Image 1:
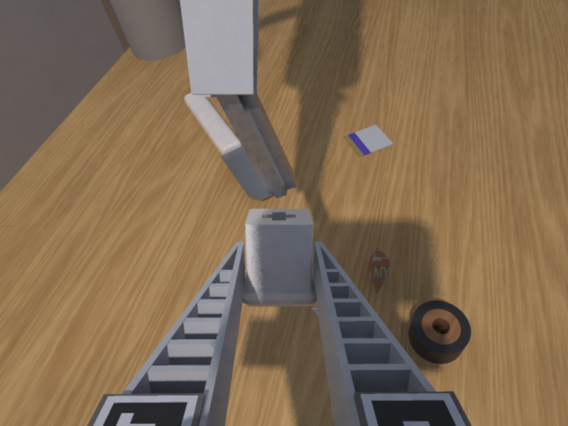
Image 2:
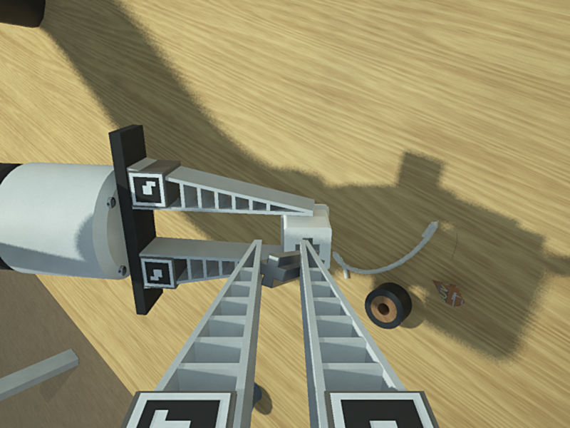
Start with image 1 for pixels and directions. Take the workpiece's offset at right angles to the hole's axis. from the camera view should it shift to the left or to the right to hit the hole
to the left
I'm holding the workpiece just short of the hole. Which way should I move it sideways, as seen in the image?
Left.
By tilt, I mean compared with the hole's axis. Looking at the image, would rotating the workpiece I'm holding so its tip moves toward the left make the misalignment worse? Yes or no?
No
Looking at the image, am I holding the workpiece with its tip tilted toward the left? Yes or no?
No
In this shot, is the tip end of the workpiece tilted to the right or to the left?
It's tilted to the right.
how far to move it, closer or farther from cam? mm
closer, 2 mm
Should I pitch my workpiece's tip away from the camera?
No.
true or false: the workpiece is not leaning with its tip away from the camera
false
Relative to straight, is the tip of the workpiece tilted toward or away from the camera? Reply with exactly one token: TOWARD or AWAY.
AWAY
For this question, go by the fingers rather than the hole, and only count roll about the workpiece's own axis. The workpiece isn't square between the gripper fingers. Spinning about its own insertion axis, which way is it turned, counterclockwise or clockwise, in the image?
clockwise
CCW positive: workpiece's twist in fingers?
-16°
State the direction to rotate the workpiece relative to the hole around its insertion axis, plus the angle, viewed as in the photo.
counterclockwise, 12°
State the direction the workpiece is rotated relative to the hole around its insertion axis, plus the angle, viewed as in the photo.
clockwise, 12°
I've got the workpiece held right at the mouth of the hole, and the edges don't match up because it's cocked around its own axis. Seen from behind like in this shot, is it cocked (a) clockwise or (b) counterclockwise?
a
